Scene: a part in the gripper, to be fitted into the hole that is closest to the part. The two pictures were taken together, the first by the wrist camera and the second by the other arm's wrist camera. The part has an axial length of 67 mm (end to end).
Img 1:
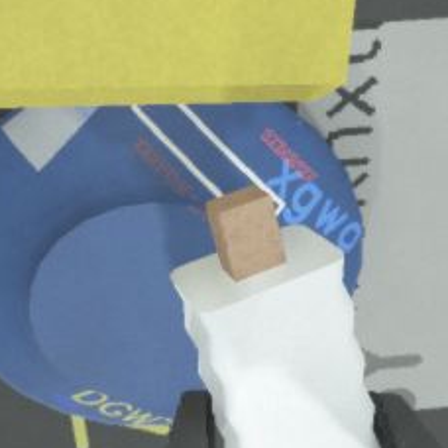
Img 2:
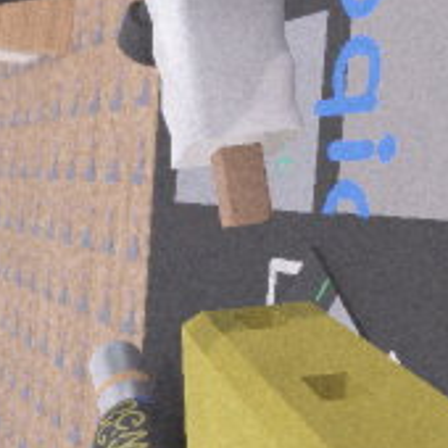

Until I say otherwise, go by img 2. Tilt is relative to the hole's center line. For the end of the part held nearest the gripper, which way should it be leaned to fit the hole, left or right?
right
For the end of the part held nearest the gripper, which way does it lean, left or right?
left
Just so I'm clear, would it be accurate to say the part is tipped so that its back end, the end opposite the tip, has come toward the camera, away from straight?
No
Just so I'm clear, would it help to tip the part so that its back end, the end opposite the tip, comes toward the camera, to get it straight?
Yes
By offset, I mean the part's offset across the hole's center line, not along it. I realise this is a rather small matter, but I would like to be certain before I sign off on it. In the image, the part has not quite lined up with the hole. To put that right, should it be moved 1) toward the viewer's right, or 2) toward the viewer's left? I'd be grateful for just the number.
1
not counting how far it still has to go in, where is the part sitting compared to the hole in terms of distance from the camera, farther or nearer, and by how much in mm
nearer, 0.7 mm
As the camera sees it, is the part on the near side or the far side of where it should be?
the near side
